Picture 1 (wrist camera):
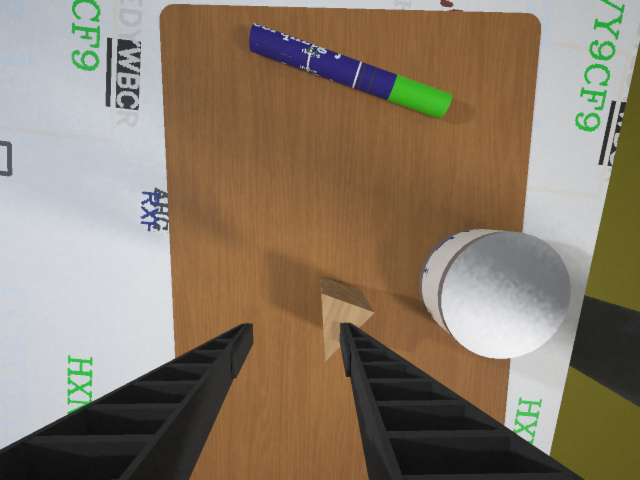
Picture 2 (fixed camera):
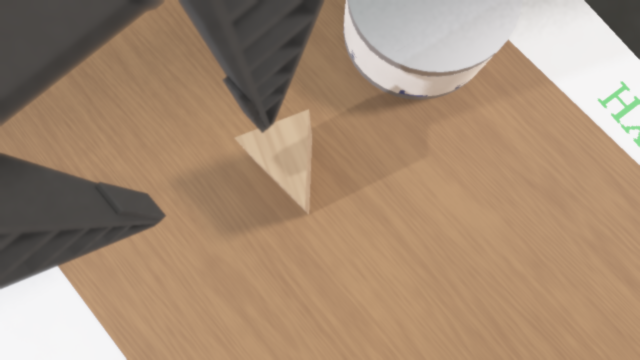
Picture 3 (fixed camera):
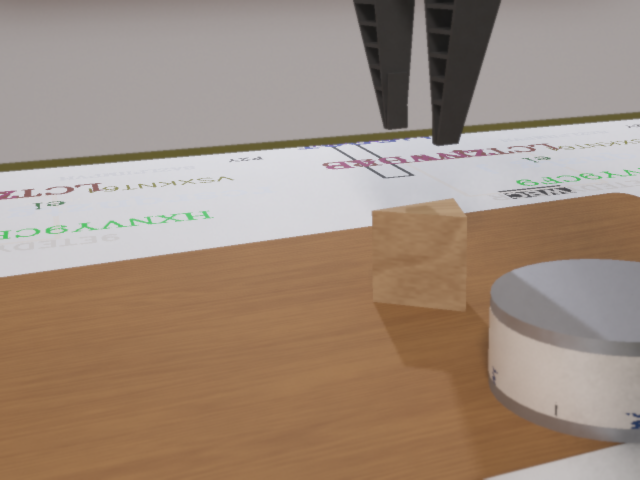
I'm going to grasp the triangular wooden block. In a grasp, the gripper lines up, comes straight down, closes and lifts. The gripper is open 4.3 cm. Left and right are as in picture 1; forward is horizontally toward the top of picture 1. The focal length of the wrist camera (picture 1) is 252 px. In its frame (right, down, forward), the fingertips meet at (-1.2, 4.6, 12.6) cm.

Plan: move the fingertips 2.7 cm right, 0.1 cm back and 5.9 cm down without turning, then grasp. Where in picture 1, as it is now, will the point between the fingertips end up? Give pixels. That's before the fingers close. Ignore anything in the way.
(339, 296)

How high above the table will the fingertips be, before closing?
1.3 cm

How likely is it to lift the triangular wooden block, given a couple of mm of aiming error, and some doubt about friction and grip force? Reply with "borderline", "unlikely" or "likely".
likely

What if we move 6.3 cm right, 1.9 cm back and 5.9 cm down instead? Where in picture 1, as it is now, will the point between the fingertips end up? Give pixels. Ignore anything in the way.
(388, 319)

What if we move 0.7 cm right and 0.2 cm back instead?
(310, 336)
